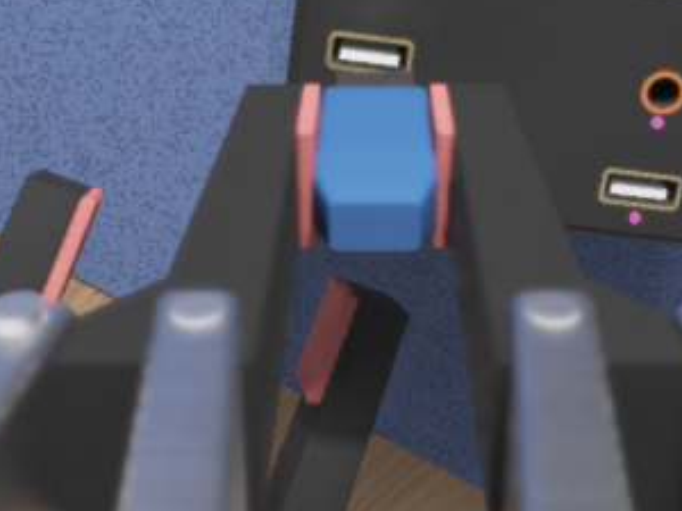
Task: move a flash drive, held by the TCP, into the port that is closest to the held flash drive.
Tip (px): (375, 84)
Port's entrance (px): (369, 54)
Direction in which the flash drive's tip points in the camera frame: [0.00, -0.34, 0.94]
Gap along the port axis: 1.11 cm
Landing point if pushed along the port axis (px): (375, 61)
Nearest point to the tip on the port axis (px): (369, 76)

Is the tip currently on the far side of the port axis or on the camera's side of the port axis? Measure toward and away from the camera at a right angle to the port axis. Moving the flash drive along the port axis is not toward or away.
Far side

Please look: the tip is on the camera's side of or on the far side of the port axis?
Far side

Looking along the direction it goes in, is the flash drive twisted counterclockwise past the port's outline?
Yes.

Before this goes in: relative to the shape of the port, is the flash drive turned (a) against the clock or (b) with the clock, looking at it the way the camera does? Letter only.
a

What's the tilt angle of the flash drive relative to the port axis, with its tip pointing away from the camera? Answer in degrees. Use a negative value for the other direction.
-1

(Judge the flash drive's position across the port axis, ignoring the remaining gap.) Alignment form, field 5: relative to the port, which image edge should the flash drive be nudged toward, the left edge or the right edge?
Left edge

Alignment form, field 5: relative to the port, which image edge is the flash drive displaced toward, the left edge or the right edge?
Right edge
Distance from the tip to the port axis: 0.15 cm
